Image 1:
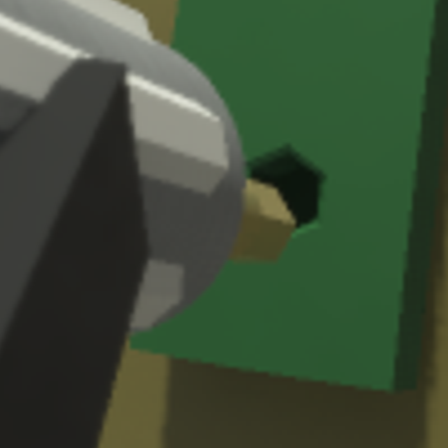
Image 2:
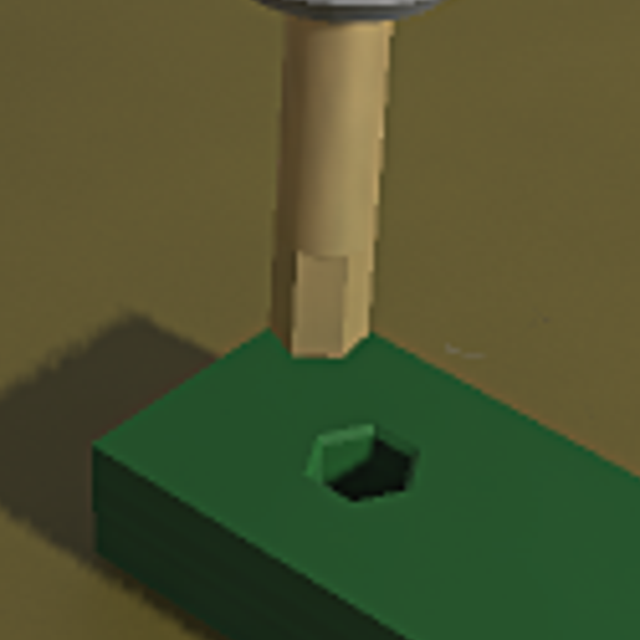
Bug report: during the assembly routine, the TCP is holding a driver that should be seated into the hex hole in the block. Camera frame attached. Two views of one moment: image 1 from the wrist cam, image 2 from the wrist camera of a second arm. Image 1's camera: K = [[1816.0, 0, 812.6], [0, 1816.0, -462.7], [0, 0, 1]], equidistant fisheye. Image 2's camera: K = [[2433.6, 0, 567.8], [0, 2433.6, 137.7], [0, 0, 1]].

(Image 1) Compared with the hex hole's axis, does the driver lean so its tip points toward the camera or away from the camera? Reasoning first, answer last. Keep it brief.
If it were straight, the driver would be seen about 17° from end-on
It's seen about 19° from end-on
Its tail end leans 19 - 17 = 2° away from the camera, so its tip points toward the camera
Final answer: Toward

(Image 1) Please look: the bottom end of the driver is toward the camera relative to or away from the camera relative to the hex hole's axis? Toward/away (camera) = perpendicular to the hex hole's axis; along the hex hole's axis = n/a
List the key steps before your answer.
Image 1: tip at (257, 225), hex hole at (281, 193)
Image 2: tip at (318, 336), hex hole at (363, 462)
Let g be the gap along the axis, d the offset away from image 1's camera, and s the offset downward in image 1
s ≈ 3.6 mm
In image 1 it looks 1.1 mm out along the axis: 0.28 g + 0.96 d - 0.03 s = 1.1
In image 2 it looks 9.6 mm out along the axis: 0.76 g + 0.43 d + 0.49 s = 9.6
Solving: g = 11.5 mm, d = -2.1 mm
Final answer: Toward

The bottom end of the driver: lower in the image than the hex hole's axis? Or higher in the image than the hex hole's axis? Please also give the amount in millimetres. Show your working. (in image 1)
Tip at (257, 225), hex hole at (281, 193)
Gap along the axis ≈ 11.6 mm
Pushed straight in, it lands at (291, 235)
Its miss has a component of 36.2 px down in the image
Scale that way ≈ 10.13 px/mm
Offset = 36.2 / 10.13 = 3.6 mm
Final answer: 3.6 mm lower

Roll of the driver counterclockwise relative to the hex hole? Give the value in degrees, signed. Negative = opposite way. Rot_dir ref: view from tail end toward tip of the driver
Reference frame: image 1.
-21
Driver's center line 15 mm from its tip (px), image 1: (199, 210)
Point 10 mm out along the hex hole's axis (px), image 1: (252, 183)
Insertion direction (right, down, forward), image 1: [-0.01, 0.44, 0.90]
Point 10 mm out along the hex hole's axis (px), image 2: (368, 364)
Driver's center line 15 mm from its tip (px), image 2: (328, 173)
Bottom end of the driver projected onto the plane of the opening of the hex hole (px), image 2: (314, 450)
